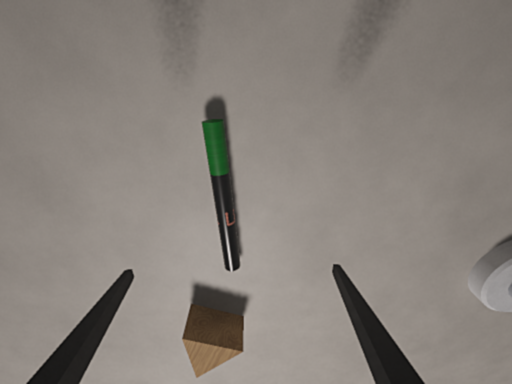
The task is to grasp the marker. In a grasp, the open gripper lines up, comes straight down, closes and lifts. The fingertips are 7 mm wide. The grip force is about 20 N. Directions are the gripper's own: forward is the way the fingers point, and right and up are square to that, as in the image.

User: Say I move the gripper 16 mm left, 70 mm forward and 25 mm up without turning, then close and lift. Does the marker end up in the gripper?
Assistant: No.

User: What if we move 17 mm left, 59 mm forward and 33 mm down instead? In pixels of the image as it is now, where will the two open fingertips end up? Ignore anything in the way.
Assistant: (151, 249) and (283, 246)

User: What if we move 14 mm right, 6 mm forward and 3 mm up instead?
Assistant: (161, 259) and (354, 254)
